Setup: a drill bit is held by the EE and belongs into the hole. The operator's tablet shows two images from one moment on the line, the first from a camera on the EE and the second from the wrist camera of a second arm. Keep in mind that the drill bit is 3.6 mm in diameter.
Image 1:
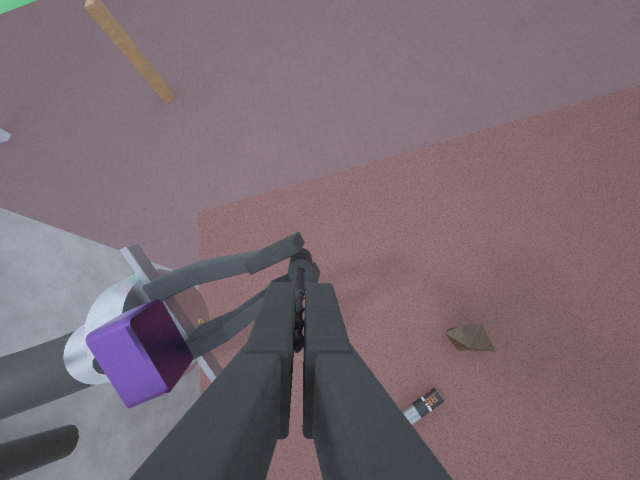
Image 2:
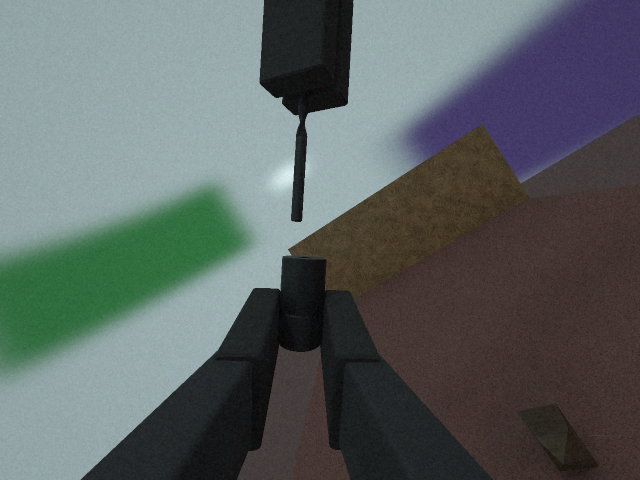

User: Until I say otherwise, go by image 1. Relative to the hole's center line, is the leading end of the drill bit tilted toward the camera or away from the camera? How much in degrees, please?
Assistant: 0°
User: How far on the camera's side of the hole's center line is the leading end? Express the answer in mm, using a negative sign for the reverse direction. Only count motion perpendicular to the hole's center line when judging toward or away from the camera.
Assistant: 3.8
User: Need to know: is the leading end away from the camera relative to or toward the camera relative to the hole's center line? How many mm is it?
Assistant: toward, 3.8 mm
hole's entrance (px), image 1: [300, 271]
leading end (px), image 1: [300, 271]
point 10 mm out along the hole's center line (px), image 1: [300, 277]
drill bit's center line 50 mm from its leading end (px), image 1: [299, 325]
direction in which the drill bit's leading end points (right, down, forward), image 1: [-0.07, -0.20, 0.98]
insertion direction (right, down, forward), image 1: [-0.07, -0.20, 0.98]
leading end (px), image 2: [296, 221]
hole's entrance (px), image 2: [304, 257]
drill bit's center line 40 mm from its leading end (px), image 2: [304, 98]
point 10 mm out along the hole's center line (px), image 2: [306, 226]
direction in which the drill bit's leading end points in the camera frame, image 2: [-0.06, 1.00, -0.01]
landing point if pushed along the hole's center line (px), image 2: [294, 256]
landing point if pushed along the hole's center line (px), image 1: [300, 264]
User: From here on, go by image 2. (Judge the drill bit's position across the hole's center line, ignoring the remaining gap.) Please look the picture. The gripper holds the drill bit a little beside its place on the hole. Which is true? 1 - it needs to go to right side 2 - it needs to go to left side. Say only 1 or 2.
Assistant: 1
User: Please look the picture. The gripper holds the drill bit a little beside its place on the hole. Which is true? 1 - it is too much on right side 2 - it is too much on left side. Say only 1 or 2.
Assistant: 2
